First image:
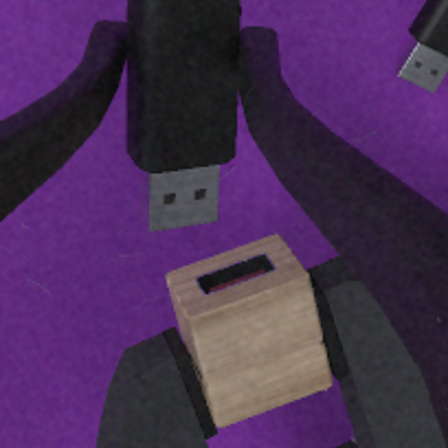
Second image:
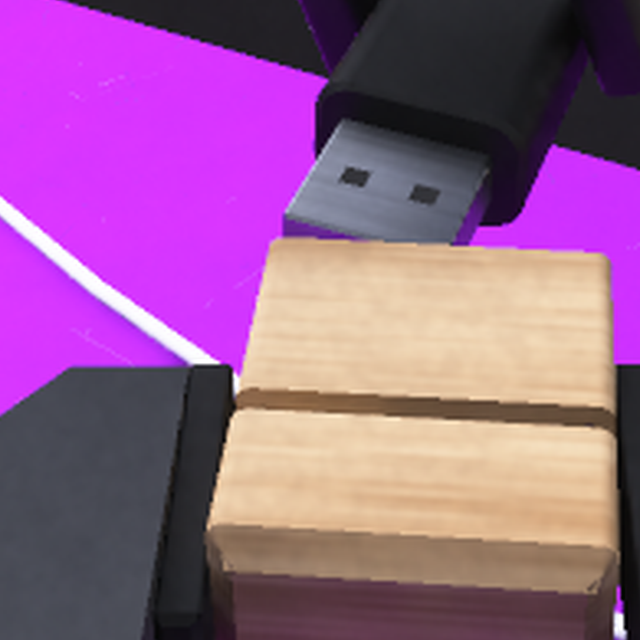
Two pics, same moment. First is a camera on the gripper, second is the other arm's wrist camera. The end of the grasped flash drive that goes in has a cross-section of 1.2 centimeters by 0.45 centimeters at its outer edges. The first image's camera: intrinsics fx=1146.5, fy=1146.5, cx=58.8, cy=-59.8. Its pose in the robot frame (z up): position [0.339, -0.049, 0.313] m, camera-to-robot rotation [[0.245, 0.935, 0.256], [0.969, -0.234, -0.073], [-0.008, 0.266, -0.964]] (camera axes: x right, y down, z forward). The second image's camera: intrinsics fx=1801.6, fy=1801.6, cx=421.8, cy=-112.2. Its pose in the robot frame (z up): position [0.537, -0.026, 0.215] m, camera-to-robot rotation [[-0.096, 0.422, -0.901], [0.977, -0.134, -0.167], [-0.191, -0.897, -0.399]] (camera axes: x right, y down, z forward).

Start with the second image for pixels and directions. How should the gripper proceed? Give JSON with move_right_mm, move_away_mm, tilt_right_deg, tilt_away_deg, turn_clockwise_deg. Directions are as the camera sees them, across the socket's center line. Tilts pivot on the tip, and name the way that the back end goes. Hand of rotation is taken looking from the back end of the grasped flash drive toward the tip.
{"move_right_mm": 5.6, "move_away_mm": -4.8, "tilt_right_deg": -14, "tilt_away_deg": 1, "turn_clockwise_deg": 3}
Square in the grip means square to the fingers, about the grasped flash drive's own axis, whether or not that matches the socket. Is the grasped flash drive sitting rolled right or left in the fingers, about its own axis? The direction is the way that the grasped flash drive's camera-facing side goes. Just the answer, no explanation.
Right
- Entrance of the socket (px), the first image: (235, 274)
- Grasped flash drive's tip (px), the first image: (179, 221)
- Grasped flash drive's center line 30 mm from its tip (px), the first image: (182, 51)
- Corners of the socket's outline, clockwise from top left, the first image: (195, 278), (264, 253), (275, 269), (205, 295)
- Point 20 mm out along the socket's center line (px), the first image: (210, 171)
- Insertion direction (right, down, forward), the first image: [0.25, 0.91, 0.33]
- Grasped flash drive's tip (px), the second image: (361, 260)
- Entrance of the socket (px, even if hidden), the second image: (439, 323)
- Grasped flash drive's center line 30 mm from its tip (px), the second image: (485, 31)
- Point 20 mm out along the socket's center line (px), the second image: (457, 130)
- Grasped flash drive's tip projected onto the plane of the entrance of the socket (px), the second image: (344, 368)
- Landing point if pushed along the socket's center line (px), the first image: (192, 272)
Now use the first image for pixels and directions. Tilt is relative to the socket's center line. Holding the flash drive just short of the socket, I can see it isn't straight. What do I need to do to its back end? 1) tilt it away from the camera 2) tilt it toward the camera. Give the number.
2
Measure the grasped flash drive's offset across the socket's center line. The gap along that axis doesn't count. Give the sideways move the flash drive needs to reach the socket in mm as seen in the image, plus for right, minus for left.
+6.8 mm
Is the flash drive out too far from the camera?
Yes
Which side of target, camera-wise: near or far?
Far.
